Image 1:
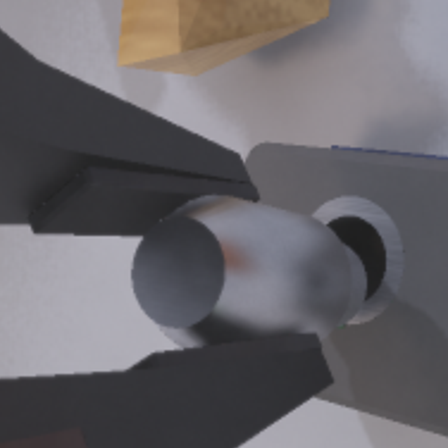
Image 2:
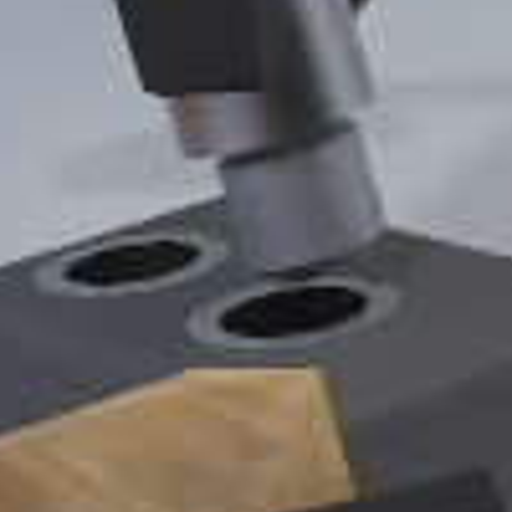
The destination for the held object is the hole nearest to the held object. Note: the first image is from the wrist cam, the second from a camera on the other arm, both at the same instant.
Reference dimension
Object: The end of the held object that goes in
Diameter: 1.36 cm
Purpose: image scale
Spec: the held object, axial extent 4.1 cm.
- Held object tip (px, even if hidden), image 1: [330, 285]
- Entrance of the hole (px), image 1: [348, 260]
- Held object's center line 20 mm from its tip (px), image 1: [267, 279]
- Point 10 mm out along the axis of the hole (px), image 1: [310, 260]
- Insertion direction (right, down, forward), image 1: [0.55, 0.01, 0.84]
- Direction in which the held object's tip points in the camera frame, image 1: [0.40, 0.08, 0.91]
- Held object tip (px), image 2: [324, 265]
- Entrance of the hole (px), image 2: [293, 311]
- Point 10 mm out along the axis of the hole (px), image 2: [278, 209]
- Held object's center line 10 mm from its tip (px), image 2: [292, 164]
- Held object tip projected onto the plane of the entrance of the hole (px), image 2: [329, 300]
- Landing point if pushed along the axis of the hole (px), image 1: [343, 284]
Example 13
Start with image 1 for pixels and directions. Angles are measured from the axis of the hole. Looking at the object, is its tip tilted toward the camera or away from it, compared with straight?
away
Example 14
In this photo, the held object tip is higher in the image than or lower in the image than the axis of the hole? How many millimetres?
3.8 mm lower
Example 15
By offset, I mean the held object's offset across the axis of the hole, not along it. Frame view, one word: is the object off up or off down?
down
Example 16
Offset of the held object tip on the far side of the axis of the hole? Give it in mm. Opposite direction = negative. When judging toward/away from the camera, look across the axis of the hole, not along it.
1.0
